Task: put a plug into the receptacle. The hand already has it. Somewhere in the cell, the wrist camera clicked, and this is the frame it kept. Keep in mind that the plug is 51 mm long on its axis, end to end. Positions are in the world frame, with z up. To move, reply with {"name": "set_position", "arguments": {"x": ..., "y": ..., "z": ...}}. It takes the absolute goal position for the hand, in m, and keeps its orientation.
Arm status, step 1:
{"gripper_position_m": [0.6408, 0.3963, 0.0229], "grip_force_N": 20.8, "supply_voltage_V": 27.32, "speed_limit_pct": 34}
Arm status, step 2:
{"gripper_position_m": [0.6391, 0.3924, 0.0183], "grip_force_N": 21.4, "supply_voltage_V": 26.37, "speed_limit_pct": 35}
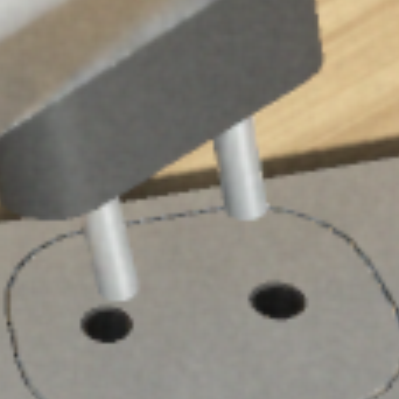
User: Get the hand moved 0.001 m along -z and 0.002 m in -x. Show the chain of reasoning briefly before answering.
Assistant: Now at [0.6391, 0.3924, 0.0183]
Move by [-0.0020, 0.0000, -0.0010]
x: 0.6391 - 0.0020 = 0.6371
y: 0.3924 + 0.0000 = 0.3924
z: 0.0183 - 0.0010 = 0.0173
Answer: {"name": "set_position", "arguments": {"x": 0.6371, "y": 0.3924, "z": 0.0173}}
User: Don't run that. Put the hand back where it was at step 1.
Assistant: {"name": "set_position", "arguments": {"x": 0.6408, "y": 0.3963, "z": 0.0229}}
